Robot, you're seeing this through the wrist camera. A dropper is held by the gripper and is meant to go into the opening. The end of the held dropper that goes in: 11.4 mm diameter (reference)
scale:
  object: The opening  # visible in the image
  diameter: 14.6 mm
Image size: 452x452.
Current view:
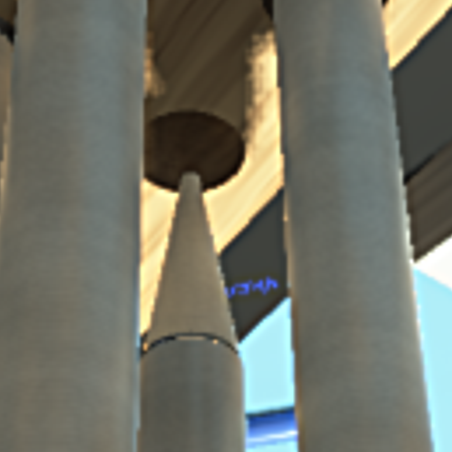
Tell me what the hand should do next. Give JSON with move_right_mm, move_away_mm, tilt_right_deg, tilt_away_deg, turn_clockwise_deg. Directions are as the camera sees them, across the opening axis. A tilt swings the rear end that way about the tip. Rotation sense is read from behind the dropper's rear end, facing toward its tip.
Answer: {"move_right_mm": -0.3, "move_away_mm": -0.1, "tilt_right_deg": 0, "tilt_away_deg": 0, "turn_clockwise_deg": 0}
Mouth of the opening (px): (188, 153)
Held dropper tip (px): (190, 179)
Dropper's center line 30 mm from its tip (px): (191, 372)
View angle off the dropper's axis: 45.9°
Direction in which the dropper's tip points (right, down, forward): [-0.02, -0.82, 0.57]
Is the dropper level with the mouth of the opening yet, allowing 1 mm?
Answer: No
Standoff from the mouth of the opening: 4.3 mm
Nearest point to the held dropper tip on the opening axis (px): (188, 178)
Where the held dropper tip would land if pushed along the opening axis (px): (190, 154)
